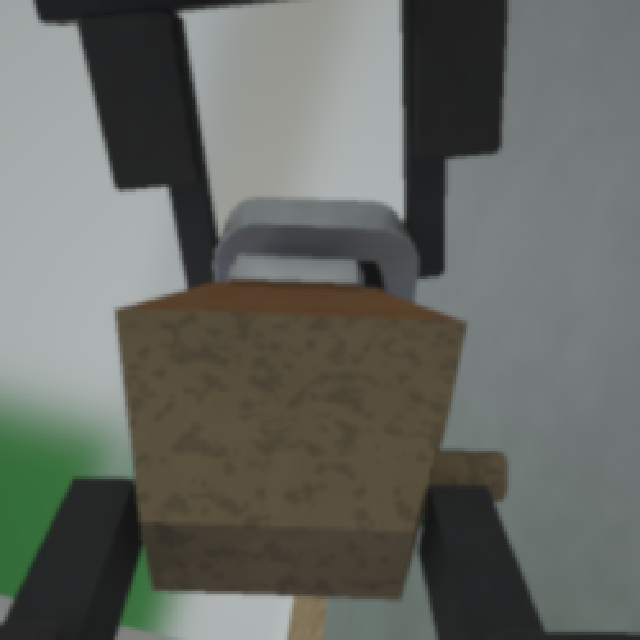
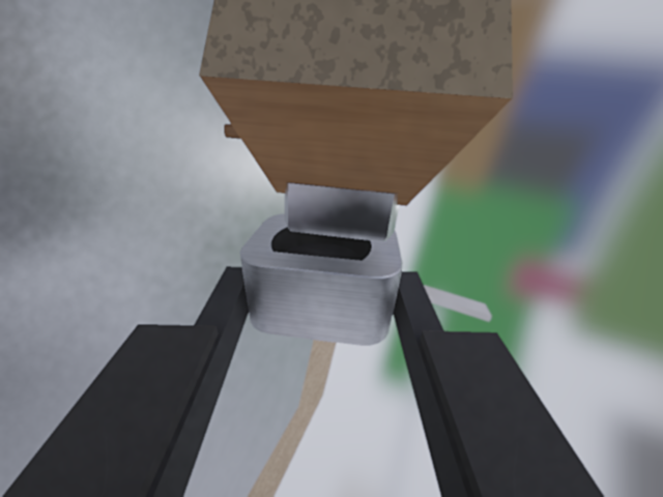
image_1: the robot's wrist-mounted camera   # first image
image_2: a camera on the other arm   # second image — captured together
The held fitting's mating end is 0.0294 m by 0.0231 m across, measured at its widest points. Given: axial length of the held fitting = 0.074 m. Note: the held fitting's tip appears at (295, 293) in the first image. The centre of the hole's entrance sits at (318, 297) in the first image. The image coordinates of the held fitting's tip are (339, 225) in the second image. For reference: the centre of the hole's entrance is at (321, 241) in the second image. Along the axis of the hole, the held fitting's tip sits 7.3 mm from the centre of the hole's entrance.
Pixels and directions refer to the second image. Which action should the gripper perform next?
Tilt the held fitting's back end 6° towards the camera, pivoting on its tip. Move the held fitting 4.8 mm left and 4.2 mm away from the camera. Then guide it straight in.
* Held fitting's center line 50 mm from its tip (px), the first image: (285, 442)
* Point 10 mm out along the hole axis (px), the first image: (319, 314)
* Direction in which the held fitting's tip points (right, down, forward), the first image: [0.02, -0.63, 0.78]
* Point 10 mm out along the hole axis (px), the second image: (322, 210)
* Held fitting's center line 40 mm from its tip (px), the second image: (356, 46)
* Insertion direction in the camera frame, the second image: [-0.04, 0.87, 0.50]
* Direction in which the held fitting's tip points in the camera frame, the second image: [-0.08, 0.91, 0.41]
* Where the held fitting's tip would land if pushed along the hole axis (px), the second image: (337, 249)
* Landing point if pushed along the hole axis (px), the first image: (295, 281)

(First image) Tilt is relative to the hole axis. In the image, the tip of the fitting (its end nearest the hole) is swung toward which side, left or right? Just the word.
right

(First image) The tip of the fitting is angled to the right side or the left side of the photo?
It is angled to the right side.
